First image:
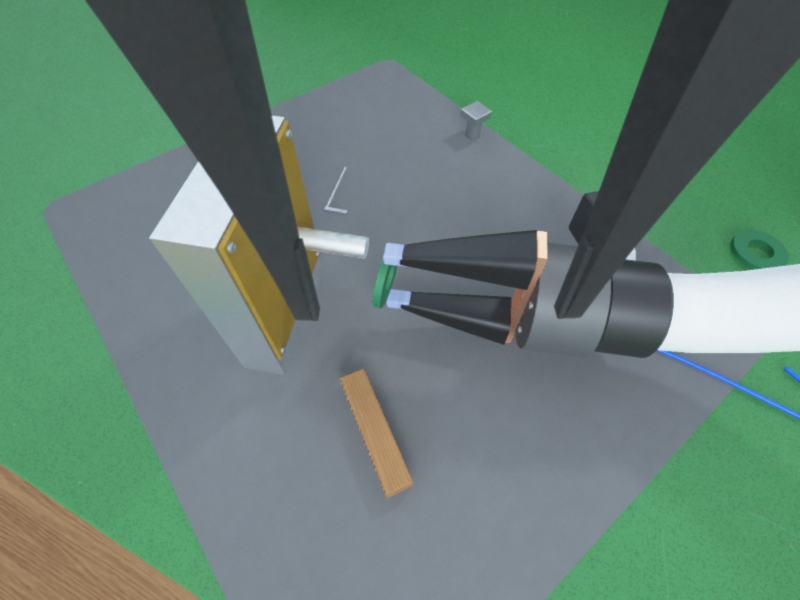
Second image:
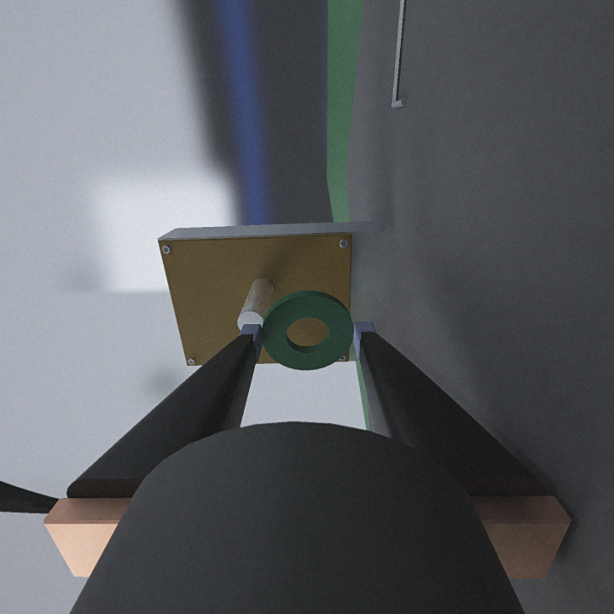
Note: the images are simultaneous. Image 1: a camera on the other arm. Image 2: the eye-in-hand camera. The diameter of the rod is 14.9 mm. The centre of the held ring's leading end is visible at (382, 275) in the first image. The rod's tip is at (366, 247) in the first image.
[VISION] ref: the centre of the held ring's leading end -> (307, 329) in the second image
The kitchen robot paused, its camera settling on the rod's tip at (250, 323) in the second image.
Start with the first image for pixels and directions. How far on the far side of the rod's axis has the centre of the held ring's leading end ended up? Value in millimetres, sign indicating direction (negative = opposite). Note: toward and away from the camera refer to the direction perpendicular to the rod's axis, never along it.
26.1
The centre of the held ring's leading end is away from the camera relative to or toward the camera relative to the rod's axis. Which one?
away
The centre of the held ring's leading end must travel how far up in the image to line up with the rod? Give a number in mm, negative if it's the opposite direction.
17.9
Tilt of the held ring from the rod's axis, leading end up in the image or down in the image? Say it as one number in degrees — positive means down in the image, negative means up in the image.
-7
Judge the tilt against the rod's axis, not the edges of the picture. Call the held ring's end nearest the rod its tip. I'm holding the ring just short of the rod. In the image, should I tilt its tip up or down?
Down
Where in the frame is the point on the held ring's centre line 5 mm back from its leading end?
(389, 277)
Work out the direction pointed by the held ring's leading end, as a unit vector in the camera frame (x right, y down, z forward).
[-0.96, -0.28, 0.11]
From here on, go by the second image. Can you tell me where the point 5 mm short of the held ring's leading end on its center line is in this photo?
(307, 335)
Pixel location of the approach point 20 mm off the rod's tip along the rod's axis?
(244, 342)
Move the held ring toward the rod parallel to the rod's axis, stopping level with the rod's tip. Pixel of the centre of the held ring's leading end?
(307, 320)
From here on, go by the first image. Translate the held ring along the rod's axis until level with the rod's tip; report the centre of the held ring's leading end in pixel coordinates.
(369, 273)
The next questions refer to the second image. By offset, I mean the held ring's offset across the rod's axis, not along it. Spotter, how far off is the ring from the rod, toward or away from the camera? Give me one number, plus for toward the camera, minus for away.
+7.7 mm
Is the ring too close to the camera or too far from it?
Too close
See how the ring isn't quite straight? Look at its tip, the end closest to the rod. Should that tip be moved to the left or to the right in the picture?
Right
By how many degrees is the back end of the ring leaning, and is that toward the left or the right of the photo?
5°, toward the right.
